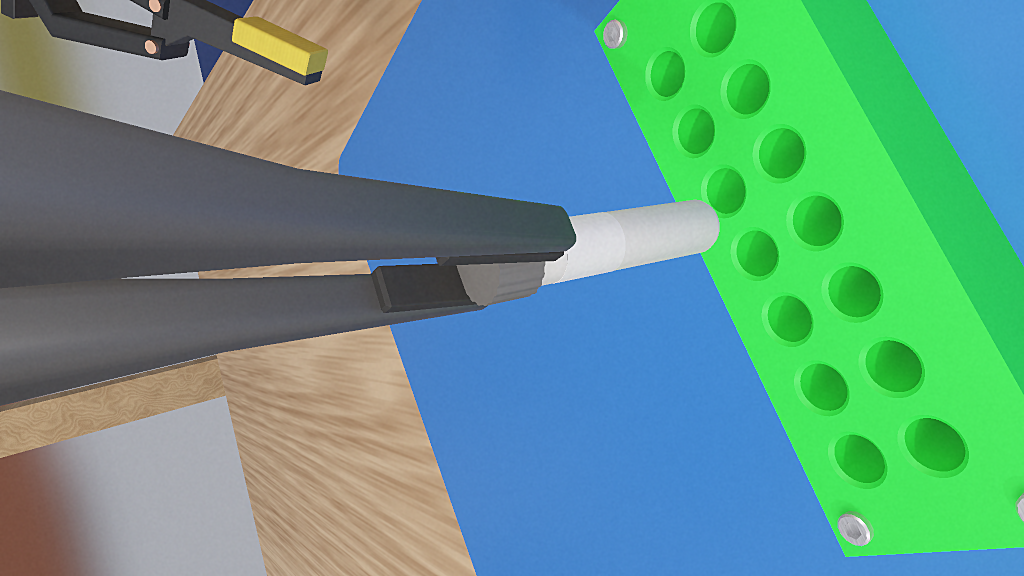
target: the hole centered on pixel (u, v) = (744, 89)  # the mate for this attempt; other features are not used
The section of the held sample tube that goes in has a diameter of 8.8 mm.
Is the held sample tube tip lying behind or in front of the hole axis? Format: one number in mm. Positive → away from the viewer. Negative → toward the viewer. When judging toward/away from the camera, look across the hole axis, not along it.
-7
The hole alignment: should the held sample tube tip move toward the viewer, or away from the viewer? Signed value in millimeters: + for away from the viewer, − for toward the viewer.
+7
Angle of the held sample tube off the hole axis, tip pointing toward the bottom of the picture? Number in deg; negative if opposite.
+2
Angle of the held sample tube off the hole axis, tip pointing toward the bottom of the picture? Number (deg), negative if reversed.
+2
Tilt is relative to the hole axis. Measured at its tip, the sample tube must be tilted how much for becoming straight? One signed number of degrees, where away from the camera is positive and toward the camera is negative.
+2°
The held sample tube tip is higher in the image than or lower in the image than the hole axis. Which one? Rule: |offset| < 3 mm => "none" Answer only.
lower
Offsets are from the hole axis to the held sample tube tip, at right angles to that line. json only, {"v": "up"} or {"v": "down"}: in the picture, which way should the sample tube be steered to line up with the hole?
{"v": "up"}
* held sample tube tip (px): (699, 225)
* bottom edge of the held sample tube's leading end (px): (701, 249)
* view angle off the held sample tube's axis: 40°
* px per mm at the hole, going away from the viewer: 4.7
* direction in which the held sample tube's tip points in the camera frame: [0.82, -0.17, 0.54]
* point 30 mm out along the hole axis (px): (635, 94)
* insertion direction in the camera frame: [0.80, -0.20, 0.56]
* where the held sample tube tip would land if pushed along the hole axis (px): (788, 205)
